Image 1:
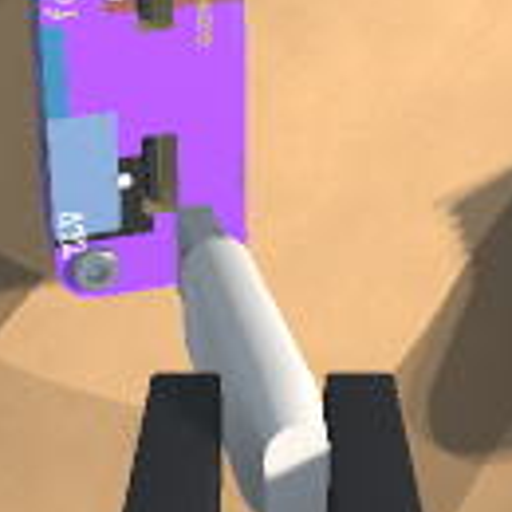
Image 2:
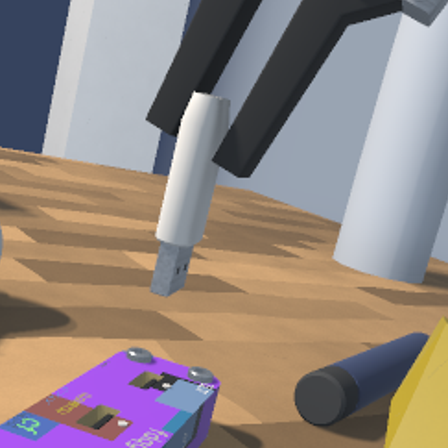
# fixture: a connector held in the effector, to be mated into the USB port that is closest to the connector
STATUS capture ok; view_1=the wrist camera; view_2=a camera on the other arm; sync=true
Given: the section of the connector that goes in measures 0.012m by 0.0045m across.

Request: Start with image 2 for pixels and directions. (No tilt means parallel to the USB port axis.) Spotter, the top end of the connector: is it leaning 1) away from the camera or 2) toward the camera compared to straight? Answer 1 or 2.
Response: 2
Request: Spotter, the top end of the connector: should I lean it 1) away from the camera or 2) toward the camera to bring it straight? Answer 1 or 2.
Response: 1
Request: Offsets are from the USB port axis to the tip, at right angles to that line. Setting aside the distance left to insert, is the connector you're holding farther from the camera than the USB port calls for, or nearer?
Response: Nearer
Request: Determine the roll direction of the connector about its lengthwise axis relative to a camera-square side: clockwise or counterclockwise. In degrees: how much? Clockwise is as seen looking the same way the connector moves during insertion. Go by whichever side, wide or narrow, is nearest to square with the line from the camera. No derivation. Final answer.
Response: 16° clockwise
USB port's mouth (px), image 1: [160, 174]
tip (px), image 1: [193, 247]
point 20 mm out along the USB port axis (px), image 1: [193, 249]
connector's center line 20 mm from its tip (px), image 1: [232, 336]
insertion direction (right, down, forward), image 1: [-0.29, -0.32, 0.90]
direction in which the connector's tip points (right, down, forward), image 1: [-0.27, -0.28, 0.92]
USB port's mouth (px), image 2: [146, 380]
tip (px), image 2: [167, 289]
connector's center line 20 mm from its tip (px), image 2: [186, 205]
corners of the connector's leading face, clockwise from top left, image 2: [149, 292], [166, 282], [184, 287], [167, 297]
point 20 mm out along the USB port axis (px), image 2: [164, 300]
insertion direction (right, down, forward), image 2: [-0.23, 0.95, 0.21]
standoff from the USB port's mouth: 23.3 mm
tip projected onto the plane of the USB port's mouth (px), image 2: [145, 383]
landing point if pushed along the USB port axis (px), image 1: [155, 159]
